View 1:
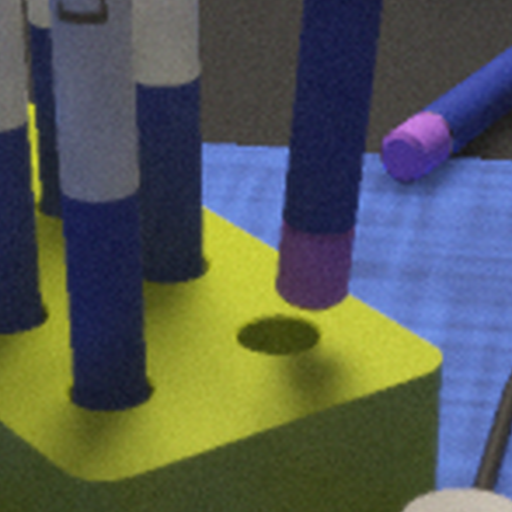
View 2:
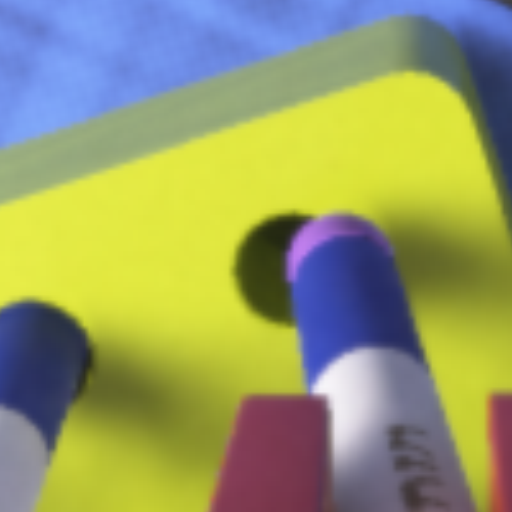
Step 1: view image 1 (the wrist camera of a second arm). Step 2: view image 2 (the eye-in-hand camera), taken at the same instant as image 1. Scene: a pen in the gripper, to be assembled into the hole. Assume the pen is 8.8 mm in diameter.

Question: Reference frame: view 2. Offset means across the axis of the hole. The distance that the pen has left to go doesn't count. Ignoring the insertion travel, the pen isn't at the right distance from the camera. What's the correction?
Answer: Move it farther from the camera.
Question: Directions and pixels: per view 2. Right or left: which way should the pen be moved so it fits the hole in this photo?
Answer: left
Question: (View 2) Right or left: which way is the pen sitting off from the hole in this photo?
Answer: right
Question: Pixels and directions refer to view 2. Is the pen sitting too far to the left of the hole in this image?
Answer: No
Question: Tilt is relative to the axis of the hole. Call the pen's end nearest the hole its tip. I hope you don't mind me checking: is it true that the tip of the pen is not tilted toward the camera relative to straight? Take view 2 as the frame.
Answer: Yes
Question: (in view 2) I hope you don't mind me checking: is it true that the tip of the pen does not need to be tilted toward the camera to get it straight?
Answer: No
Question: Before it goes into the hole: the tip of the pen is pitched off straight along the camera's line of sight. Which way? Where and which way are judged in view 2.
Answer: Away from the lens
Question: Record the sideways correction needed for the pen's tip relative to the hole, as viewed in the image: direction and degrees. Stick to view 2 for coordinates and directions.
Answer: Right, 3°
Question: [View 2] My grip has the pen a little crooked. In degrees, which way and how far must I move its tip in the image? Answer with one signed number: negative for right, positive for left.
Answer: -3°
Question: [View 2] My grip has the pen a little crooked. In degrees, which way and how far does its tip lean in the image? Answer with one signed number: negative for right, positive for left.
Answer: 3°
